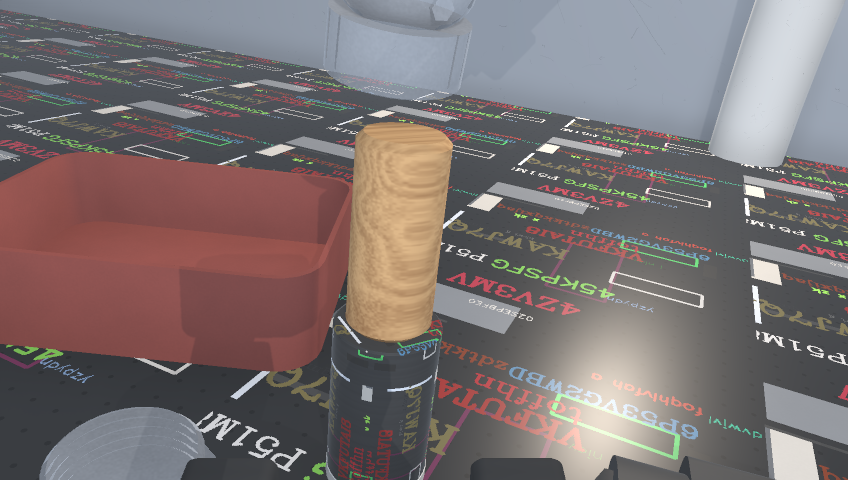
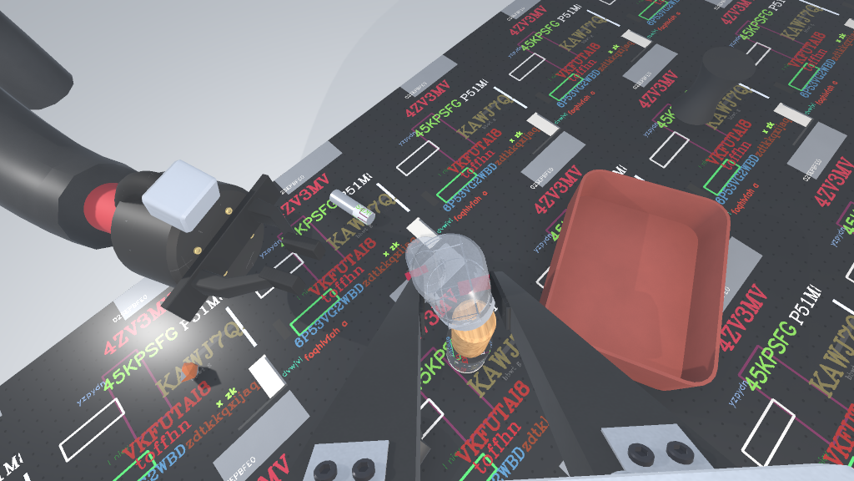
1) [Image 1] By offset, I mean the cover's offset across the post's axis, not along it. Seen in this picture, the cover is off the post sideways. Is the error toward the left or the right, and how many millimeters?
Toward the left, 4 mm
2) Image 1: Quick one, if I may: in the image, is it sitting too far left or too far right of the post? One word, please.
left
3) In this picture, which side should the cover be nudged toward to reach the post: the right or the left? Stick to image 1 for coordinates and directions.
It should be nudged toward the right.
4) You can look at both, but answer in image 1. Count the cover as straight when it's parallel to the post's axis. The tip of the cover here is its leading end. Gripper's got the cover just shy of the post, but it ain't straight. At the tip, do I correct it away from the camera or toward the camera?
Toward
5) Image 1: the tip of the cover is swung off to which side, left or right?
left
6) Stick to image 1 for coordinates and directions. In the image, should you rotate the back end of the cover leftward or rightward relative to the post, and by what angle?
Leftward, 4°
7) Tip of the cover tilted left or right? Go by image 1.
Left
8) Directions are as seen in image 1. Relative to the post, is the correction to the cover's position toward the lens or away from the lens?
Away from the lens
